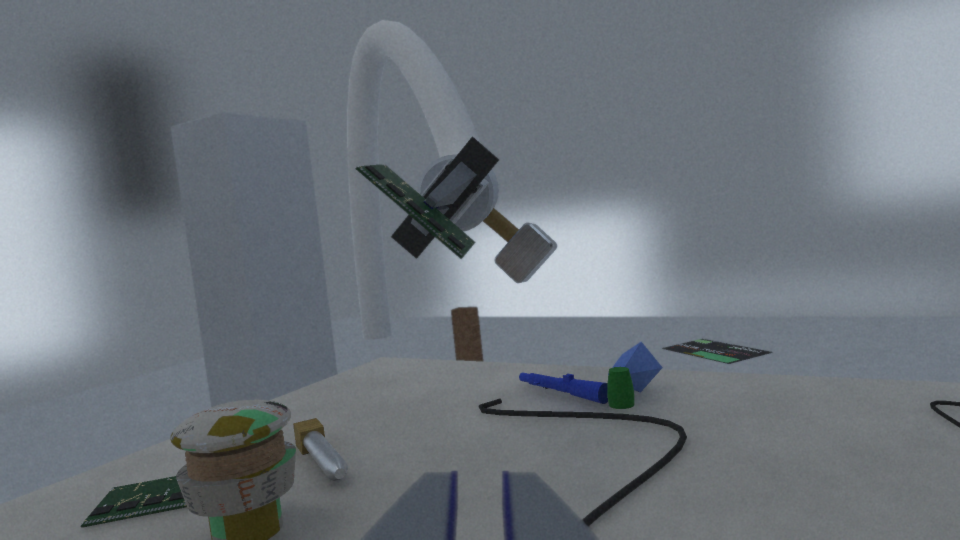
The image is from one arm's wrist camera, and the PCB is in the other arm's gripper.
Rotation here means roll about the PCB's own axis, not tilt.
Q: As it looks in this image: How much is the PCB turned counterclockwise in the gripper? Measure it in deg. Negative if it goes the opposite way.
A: 0
